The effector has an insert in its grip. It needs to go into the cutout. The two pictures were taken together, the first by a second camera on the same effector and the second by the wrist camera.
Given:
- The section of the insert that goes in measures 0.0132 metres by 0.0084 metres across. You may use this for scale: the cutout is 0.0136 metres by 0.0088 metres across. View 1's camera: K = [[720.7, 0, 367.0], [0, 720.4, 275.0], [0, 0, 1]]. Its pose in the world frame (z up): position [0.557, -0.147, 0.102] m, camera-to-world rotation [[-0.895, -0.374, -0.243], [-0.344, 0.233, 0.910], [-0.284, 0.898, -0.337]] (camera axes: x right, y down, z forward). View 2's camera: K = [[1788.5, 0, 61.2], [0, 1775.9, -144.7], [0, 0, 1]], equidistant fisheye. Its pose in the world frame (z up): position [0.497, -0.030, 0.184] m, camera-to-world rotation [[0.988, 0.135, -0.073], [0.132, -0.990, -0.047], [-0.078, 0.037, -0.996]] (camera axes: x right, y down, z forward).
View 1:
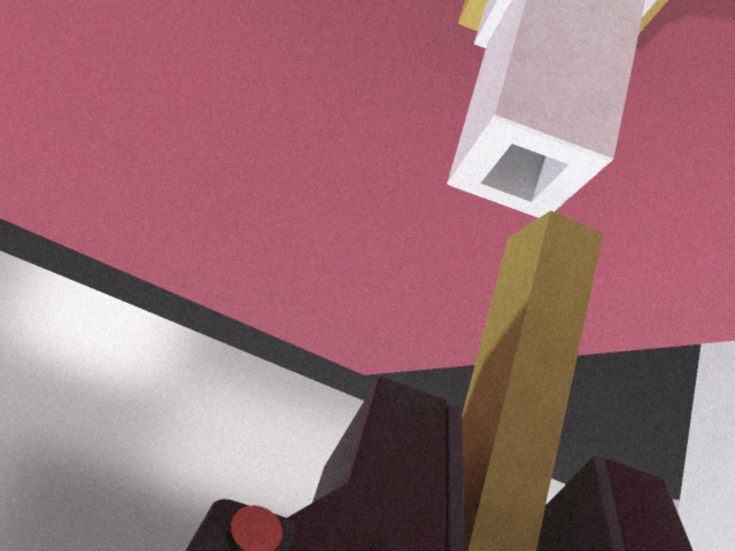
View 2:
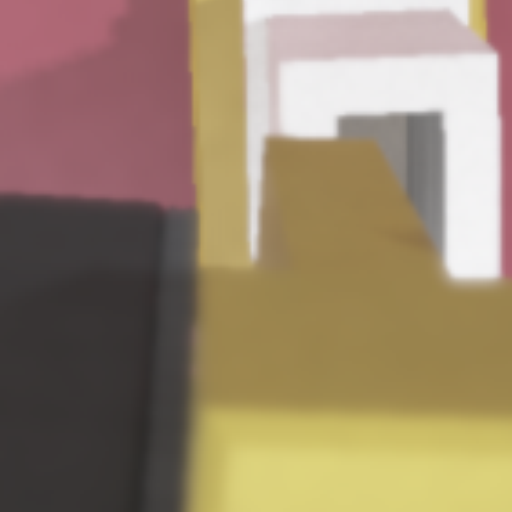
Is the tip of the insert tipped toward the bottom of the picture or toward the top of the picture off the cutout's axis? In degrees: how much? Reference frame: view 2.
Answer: 1 degree down
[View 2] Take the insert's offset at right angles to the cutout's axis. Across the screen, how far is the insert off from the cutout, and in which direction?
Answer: 6.7 mm to the left
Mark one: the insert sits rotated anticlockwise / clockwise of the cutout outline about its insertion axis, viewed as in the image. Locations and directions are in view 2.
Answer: clockwise
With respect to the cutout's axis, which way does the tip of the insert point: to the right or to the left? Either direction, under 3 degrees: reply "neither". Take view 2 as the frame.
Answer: neither
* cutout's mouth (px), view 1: (522, 174)
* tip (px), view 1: (553, 235)
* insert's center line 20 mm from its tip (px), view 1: (522, 364)
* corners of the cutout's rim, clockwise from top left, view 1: (511, 143), (569, 164), (531, 202), (479, 183)
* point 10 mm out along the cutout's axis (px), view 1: (507, 233)
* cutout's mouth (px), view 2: (391, 195)
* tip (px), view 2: (313, 222)
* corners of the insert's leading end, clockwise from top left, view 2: (263, 134), (375, 139), (362, 308), (252, 303)
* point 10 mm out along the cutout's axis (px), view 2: (405, 225)
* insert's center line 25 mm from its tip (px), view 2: (339, 312)
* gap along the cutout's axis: 7.9 mm
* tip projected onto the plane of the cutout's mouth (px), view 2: (307, 198)
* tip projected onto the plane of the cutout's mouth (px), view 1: (563, 189)
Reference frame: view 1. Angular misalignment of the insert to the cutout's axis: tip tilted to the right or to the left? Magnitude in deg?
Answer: 1 degree right
